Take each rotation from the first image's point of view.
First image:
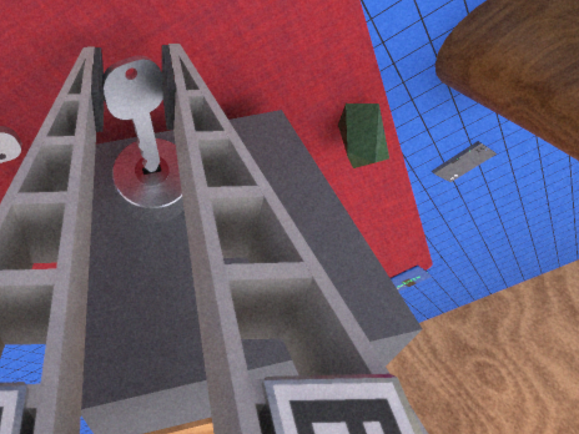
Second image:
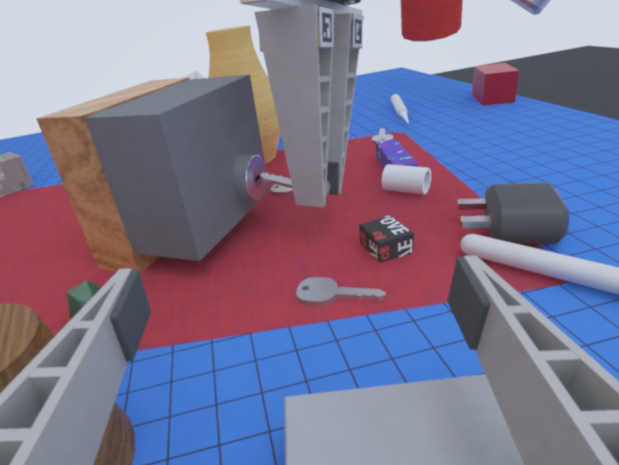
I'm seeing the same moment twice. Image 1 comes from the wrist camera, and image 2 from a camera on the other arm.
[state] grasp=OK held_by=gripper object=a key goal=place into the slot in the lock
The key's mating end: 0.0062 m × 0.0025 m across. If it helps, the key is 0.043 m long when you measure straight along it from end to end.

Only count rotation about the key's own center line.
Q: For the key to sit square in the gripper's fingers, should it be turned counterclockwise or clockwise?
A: clockwise
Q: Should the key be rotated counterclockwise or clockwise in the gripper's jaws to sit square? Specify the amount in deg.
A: clockwise, 18°
